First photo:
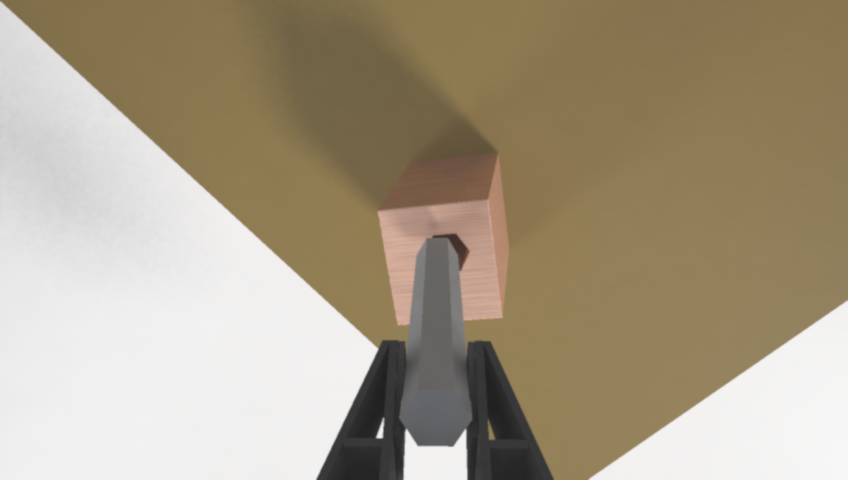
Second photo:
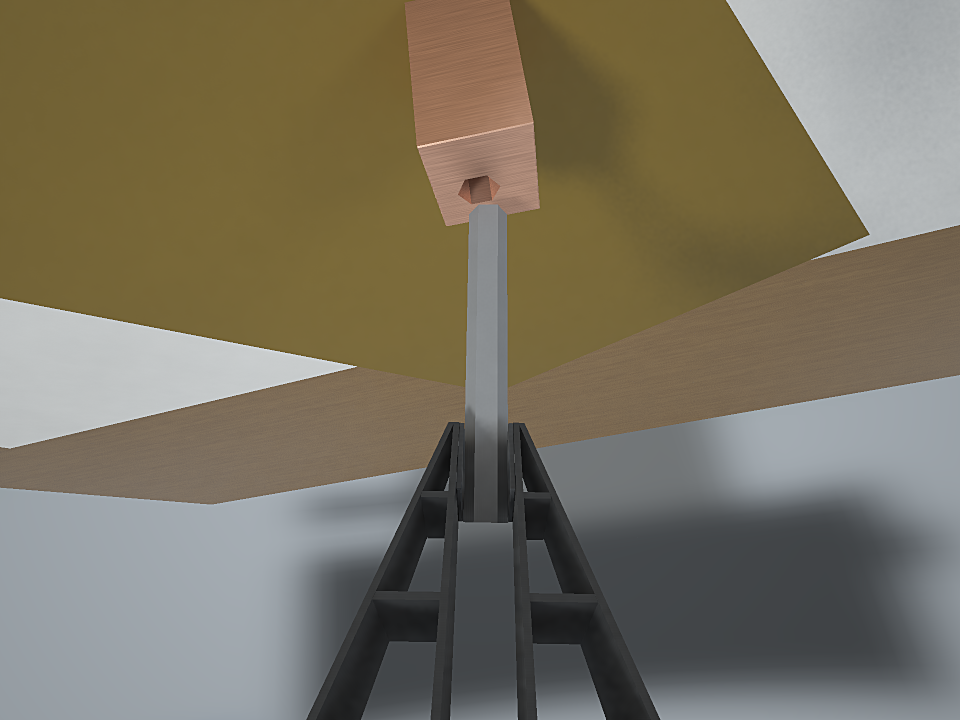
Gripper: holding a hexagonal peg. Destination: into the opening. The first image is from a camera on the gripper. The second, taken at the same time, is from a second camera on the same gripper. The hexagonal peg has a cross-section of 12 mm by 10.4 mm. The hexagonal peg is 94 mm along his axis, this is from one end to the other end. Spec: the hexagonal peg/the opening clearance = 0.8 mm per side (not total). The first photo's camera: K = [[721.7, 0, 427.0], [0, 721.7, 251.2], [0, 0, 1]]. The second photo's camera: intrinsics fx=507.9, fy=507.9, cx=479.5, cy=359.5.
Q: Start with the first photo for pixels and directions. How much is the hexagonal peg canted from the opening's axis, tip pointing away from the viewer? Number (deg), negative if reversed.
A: 6

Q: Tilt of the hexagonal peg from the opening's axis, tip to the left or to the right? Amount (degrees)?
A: 5° left

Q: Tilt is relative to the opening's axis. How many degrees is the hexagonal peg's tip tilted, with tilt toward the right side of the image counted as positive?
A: -5°

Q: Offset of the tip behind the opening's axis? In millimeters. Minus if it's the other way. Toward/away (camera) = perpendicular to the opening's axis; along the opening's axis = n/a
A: -1.5

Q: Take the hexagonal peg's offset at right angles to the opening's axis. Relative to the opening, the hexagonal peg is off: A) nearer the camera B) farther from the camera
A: A

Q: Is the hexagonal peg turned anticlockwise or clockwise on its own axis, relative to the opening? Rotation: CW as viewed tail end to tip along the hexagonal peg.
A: Clockwise

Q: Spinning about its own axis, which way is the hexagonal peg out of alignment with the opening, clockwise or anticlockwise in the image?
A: It's out clockwise.

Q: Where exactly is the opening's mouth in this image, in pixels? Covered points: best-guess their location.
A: [447, 253]

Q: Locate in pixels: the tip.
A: [437, 255]

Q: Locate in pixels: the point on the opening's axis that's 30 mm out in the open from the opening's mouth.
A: [434, 293]

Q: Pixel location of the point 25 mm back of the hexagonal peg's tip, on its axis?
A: [436, 283]

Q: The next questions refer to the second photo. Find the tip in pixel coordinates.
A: [488, 214]

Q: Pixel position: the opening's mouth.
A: [478, 190]

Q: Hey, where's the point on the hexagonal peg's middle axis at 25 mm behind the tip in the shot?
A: [487, 285]

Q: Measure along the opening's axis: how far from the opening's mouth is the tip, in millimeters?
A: 7.9 mm

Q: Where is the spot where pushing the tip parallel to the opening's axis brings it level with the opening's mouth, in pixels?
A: [485, 194]

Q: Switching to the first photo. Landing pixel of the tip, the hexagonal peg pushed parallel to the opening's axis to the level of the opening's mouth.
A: [440, 245]
